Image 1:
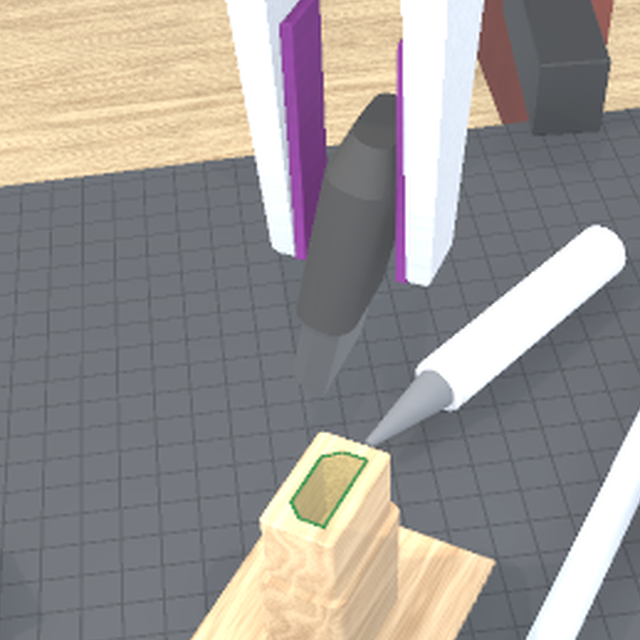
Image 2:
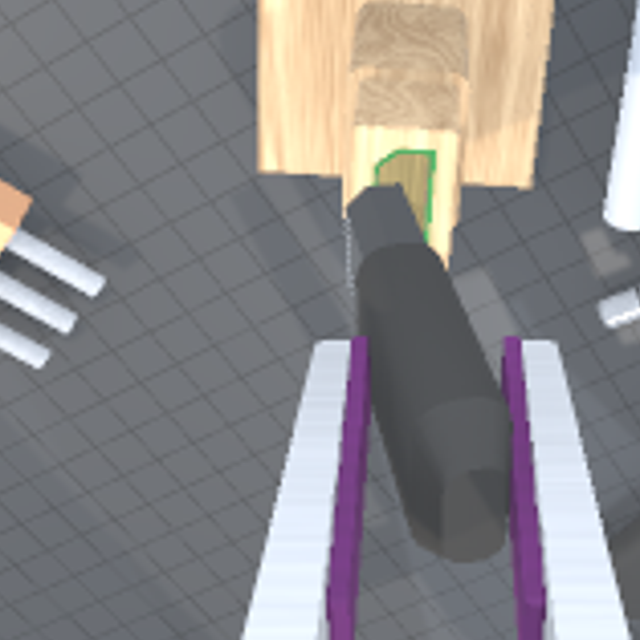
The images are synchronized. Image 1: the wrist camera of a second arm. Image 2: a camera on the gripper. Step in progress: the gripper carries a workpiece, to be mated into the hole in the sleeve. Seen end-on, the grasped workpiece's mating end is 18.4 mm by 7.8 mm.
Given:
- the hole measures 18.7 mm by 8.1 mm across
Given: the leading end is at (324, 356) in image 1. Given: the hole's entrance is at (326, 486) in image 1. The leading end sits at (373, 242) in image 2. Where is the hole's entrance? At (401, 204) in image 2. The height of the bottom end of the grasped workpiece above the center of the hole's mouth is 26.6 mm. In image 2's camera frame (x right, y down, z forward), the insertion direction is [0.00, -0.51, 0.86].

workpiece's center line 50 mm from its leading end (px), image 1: (378, 144)
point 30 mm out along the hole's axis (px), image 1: (319, 378)
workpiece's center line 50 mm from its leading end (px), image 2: (464, 488)
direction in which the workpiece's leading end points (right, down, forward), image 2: [-0.23, -0.51, 0.83]
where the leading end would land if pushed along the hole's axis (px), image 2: (380, 154)
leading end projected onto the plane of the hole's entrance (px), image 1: (329, 450)

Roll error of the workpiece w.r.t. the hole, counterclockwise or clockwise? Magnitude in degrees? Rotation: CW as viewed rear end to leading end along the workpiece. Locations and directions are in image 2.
counterclockwise, 4 degrees

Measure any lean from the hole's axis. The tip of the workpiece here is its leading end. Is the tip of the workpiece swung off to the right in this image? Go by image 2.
No.

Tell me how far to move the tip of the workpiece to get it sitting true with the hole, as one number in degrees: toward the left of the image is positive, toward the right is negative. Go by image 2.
-14°

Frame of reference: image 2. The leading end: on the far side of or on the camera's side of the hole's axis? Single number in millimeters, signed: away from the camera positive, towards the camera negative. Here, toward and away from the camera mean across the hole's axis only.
-8.9

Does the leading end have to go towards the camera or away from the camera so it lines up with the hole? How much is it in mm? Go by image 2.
away, 8.9 mm
